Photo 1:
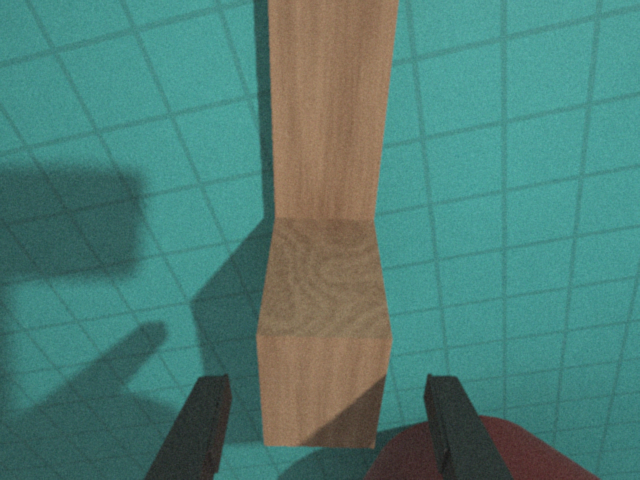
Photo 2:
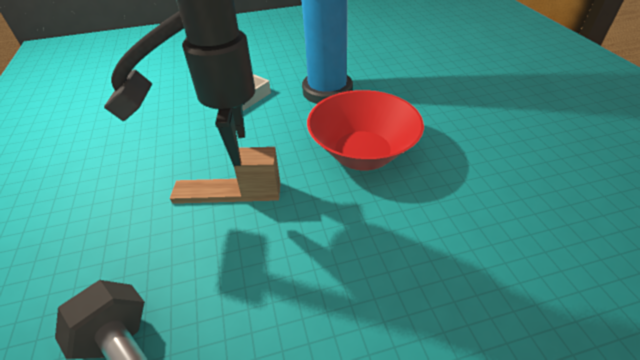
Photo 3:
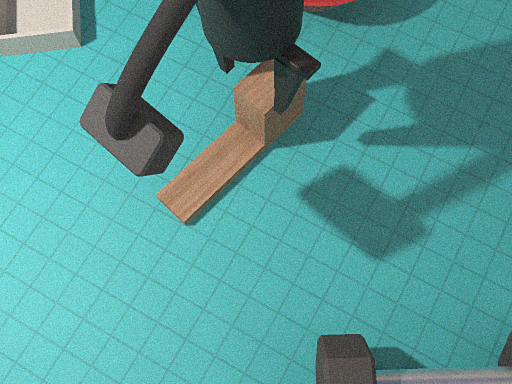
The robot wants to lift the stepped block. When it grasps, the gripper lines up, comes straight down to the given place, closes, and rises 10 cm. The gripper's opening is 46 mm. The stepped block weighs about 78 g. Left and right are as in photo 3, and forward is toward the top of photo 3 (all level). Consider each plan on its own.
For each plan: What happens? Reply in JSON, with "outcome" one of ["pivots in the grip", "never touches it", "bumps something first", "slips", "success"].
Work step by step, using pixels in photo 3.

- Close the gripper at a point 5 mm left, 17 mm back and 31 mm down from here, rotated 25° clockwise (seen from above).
Open fingertips: (235, 104) and (259, 152)
Their height above the table: 40 mm
Way in: a finger hits the stepped block at (239, 86).
Answer: {"outcome": "bumps something first"}

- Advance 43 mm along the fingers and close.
Open fingertips: (233, 99) and (276, 132)
Their height above the table: 29 mm
Way in: clear.
The fingers overlap it by 34 mm from their tips.
Width at the pads: 32 mm
Once gripped, the pads press on it head-on.
Weight: about 78 g
Center of mass: (255, 118), 1 mm horizontally from the middle of where it's gripped
The pads can hold that.
Answer: {"outcome": "success"}

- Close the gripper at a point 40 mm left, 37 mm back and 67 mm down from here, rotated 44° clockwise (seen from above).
Open fingertips: (205, 145) and (207, 196)
Their height above the table: 5 mm
Way in: a finger hits the stepped block at (202, 195).
Answer: {"outcome": "bumps something first"}

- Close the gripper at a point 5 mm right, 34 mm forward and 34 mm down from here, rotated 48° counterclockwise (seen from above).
Open fingertips: (232, 76) and (288, 70)
Their height above the table: 38 mm
Way in: clear.
The fingers overlap it by 25 mm from their tips.
They meet a corner or a slope.
That's too steep for friction to hold.
Answer: {"outcome": "slips"}

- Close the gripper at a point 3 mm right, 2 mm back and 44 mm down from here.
Open fingertips: (237, 102) and (279, 135)
Their height above the table: 28 mm
Way in: clear.
The fingers overlap it by 36 mm from their tips.
Width at the pads: 32 mm
Once gripped, the pads press on it head-on.
Weight: about 78 g
Center of mass: (255, 118), 0 mm horizontally from the middle of where it's gripped
The pads can hold that.
Answer: {"outcome": "success"}
